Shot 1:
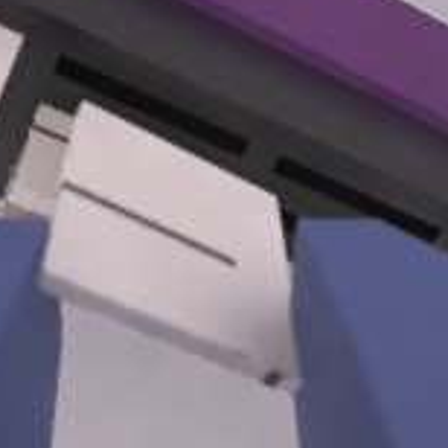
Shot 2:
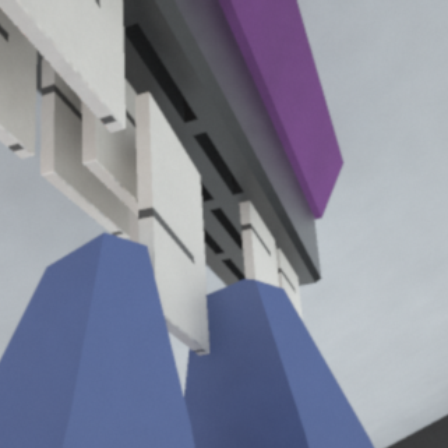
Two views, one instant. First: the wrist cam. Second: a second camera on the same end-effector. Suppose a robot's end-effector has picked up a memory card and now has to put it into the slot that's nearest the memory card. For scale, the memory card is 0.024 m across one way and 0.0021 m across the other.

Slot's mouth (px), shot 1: (154,107)
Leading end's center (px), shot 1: (179,157)
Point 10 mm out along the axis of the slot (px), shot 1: (152,146)
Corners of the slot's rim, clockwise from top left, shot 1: (59,53), (251,141), (241,158), (51,72)
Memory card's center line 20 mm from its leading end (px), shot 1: (176,256)
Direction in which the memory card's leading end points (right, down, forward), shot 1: [-0.03, -0.57, 0.82]
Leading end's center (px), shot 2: (170,138)
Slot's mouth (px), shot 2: (163,78)
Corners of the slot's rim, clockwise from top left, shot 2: (121,28), (137,22), (198,119), (184,123)
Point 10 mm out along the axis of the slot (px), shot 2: (166,135)
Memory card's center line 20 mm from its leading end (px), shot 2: (176,257)
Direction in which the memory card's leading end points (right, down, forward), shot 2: [-0.03, -0.96, 0.29]
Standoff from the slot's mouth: 8.3 mm
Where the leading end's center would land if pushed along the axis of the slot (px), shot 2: (168,93)
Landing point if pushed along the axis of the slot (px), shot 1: (179,124)

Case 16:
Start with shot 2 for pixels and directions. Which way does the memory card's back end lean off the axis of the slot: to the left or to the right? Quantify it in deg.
0 degrees

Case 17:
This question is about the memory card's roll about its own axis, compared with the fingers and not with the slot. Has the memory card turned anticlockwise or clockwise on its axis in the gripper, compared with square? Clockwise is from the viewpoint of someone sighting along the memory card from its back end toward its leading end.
Clockwise

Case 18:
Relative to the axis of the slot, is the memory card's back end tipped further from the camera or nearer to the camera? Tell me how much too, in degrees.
Nearer, 1 degree

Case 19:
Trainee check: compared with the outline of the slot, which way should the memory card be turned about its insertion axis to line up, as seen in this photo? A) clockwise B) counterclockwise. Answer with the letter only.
B

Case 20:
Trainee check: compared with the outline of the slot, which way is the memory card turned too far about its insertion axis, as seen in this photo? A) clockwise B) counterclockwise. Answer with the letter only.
A

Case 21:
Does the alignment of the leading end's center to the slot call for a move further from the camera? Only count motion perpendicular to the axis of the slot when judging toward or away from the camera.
No

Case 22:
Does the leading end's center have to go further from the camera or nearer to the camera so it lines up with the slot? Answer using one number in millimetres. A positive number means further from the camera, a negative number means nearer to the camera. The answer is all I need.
-3.5

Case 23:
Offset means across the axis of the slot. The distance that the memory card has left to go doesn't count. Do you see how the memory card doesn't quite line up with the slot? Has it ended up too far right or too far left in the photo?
It's ended up too far right.

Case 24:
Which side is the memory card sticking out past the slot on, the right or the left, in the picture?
right

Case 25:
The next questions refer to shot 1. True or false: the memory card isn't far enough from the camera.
False
